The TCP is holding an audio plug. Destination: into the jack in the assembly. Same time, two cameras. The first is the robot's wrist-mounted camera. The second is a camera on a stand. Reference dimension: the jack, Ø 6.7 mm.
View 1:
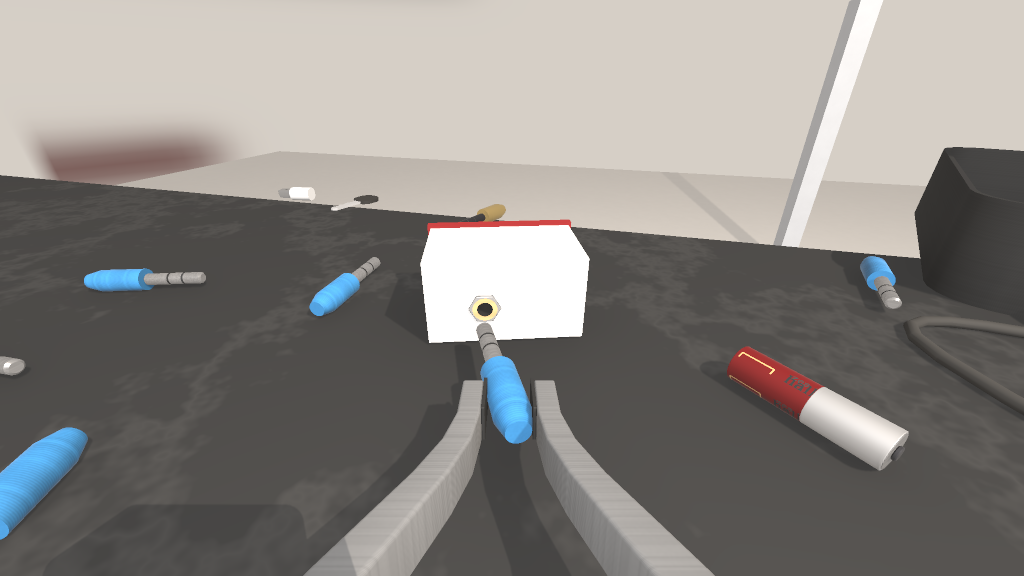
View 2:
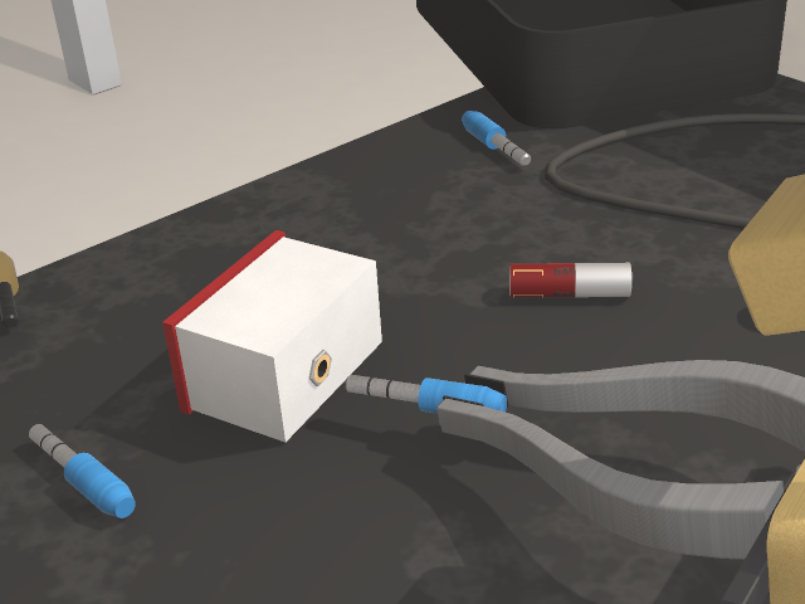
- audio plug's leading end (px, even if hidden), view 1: (483, 328)
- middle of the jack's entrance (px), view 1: (484, 309)
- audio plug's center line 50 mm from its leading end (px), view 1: (511, 410)
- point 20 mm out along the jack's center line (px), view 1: (486, 335)
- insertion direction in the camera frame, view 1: [-0.07, -0.46, 0.89]
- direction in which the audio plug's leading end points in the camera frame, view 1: [-0.22, -0.40, 0.89]
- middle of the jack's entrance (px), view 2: (322, 368)
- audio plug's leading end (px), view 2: (347, 382)
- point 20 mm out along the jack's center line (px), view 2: (368, 383)
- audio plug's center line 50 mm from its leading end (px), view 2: (477, 402)
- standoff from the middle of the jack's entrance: 11 mm
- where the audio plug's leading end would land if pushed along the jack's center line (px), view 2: (321, 374)
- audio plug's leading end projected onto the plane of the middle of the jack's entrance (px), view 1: (483, 314)

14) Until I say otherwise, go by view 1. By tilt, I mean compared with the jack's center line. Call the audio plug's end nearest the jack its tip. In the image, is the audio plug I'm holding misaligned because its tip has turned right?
No

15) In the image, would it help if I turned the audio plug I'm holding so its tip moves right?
Yes

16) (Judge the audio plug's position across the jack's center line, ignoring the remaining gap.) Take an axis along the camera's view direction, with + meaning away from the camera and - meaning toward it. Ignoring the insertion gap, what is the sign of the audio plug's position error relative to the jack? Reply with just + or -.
+

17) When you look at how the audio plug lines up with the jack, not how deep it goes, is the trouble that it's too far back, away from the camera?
Yes

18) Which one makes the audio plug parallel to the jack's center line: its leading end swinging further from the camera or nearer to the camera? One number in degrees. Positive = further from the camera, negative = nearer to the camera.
-3

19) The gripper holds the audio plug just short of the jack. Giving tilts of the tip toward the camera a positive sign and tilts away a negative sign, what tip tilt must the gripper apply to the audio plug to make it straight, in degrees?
+3°

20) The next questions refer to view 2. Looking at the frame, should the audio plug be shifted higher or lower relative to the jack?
Higher
